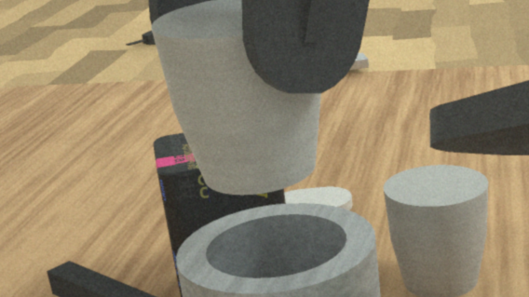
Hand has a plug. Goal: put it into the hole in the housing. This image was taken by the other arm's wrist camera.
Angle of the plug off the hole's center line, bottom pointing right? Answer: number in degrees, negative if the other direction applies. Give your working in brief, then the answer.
Bottom at [260, 170]
20 mm back along its center line: [242, 62]
If it were straight, that would be at [245, 60]
The difference has a component of 3.1 px left
At about 6.01 px/mm, that's 3.1 / 6.01 = 0.5 mm
Its tail end leans asin(0.5 / 20) = 1° that way, so its bottom points right
Final answer: 1
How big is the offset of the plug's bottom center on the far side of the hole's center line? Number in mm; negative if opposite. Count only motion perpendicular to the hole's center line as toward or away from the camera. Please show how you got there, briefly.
Bottom at [260, 170], hole at [276, 244]
Gap along the axis ≈ 14.2 mm
Pushed straight in, it lands at [270, 241]
Its miss has a component of 3.0 px away from the camera
Scale that way ≈ 2.37 px/mm
Offset = 3.0 / 2.37 = 1.3 mm
Final answer: 1.3
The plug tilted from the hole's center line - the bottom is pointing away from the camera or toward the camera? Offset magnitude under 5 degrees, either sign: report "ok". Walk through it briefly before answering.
If it were straight, the plug would be seen about 69° from end-on
It's seen about 67° from end-on
Its tail end leans 69 - 67 = 2° toward the camera, so its bottom points away from the camera
Final answer: ok
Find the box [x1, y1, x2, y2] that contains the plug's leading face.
[204, 148, 315, 194]
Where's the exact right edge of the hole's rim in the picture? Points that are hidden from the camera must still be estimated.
[346, 234]
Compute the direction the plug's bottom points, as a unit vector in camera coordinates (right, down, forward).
[0.09, 0.89, 0.44]
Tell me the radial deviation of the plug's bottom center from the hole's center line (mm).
1.7
